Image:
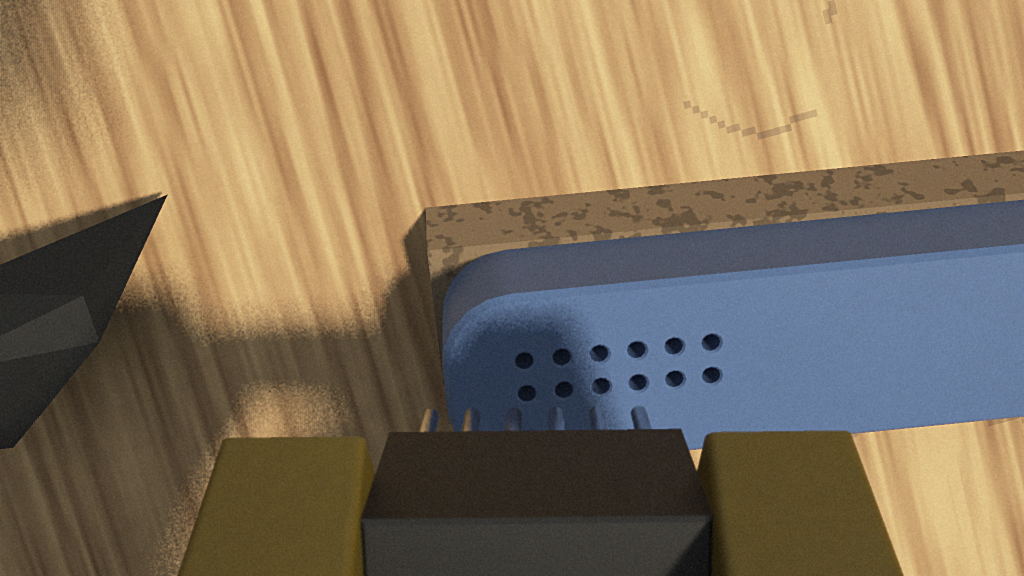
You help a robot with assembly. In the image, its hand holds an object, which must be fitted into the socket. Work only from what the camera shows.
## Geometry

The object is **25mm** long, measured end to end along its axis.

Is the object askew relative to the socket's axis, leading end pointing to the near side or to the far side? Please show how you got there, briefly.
If it were straight, the object would be seen about 32° from end-on
It's seen about 21° from end-on
Its tail end leans 32 - 21 = 11° to the near side, so its leading end points to the far side
=> far side

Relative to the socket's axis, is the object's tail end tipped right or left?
left

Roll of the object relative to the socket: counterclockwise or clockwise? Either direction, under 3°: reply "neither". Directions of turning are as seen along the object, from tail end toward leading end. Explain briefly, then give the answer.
Across its leading end, its midline runs from (431, 435) to (638, 433)
Matched to the socket, that would run from (432, 441) to (638, 426)
So it's rolled about 4° clockwise
=> clockwise
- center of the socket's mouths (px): (618, 369)
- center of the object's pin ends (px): (535, 434)
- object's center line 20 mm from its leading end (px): (536, 544)
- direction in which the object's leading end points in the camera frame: [0.01, -0.24, 0.97]
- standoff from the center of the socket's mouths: 10.6 mm
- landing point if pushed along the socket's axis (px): (526, 374)
